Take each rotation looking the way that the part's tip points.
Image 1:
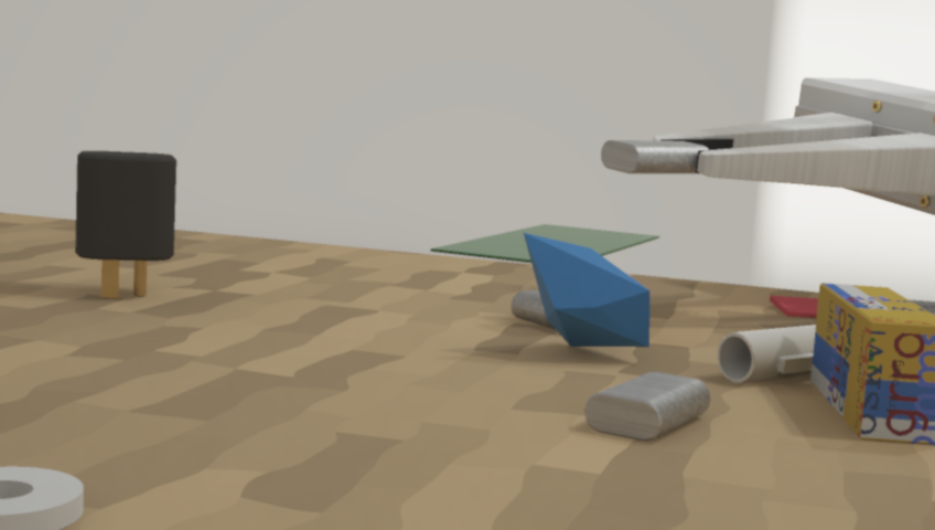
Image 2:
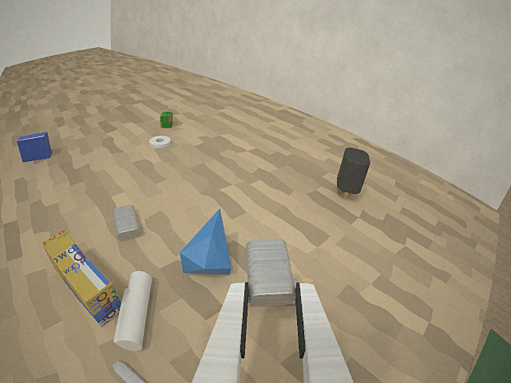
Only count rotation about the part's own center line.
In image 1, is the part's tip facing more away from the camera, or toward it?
Toward
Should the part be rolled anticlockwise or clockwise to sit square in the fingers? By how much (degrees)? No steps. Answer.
Anticlockwise, 2.3°
